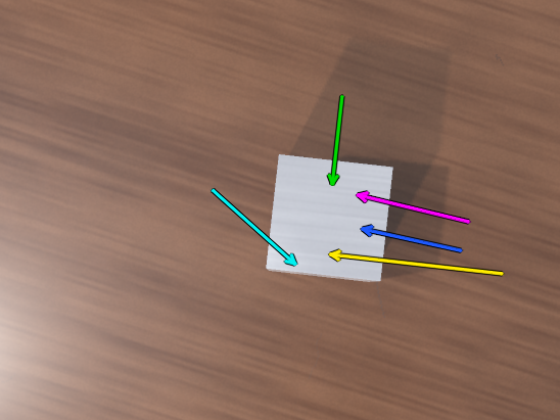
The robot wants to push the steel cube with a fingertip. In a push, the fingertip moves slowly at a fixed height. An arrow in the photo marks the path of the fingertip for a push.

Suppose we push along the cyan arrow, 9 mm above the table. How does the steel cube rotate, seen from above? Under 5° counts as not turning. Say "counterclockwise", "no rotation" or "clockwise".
counterclockwise
